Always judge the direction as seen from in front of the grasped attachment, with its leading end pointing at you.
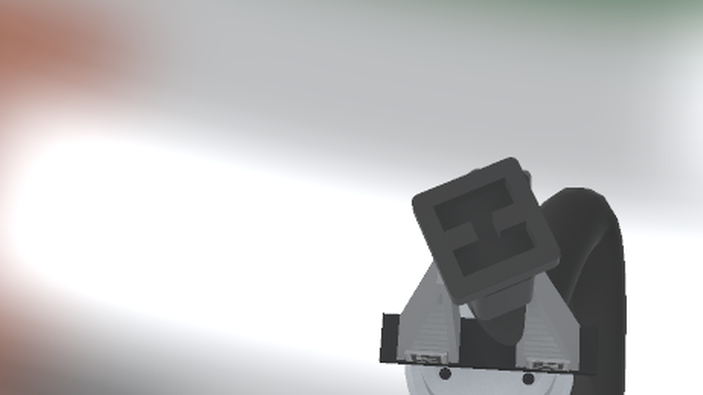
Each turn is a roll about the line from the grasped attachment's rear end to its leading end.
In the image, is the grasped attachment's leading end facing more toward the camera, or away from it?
Toward
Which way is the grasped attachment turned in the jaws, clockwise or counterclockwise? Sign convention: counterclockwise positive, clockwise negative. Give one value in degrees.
26
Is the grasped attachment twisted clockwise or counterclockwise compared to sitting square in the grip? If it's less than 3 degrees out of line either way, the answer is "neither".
Counterclockwise
